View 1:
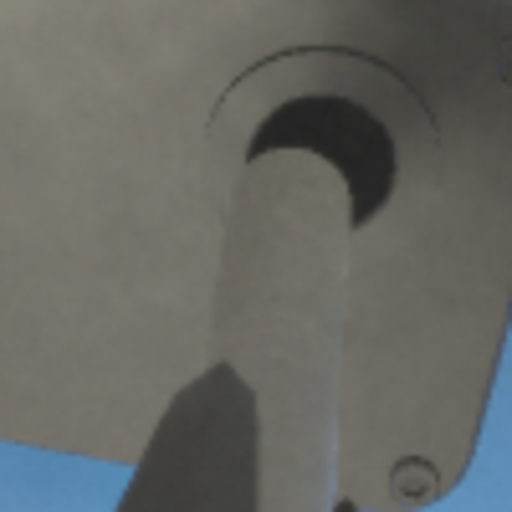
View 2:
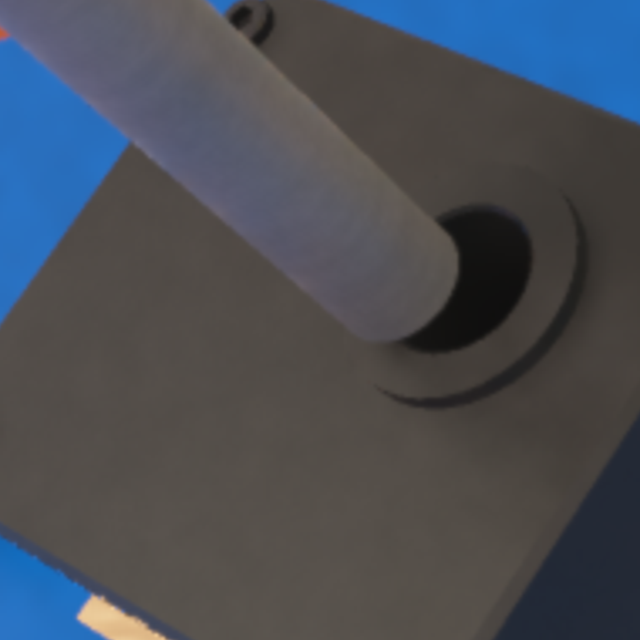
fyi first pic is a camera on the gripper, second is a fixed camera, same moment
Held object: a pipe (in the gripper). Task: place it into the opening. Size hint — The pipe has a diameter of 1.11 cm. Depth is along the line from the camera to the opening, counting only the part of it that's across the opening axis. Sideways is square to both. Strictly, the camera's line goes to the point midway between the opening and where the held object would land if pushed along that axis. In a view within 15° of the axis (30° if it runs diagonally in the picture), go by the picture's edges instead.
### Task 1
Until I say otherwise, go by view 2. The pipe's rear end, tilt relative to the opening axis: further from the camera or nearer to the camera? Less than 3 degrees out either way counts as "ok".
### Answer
ok

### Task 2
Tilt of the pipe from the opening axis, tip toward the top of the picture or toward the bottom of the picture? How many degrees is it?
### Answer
0 degrees

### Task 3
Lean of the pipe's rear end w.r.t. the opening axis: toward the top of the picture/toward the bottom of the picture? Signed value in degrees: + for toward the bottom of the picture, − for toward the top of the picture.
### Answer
0

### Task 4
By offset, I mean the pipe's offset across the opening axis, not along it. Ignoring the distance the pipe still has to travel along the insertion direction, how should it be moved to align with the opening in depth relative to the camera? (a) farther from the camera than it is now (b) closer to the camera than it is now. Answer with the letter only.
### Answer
b

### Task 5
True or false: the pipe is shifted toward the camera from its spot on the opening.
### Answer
False

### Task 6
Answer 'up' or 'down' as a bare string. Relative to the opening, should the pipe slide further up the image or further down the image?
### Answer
up

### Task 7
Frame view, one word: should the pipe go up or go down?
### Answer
up
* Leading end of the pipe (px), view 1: (290, 204)
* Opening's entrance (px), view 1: (321, 166)
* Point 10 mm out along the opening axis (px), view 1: (318, 207)
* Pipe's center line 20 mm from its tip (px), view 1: (280, 295)
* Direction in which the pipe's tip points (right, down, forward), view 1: [0.00, -0.48, 0.88]
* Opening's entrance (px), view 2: (457, 278)
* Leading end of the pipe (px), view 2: (398, 282)
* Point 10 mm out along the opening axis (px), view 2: (392, 216)
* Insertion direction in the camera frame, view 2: [0.37, 0.43, 0.82]
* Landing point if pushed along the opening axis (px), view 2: (418, 300)
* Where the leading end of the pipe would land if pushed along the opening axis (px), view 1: (292, 192)

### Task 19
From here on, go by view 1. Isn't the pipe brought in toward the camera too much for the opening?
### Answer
No

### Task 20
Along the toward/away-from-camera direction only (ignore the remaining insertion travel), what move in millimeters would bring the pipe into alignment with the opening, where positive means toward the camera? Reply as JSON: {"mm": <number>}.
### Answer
{"mm": 2.8}
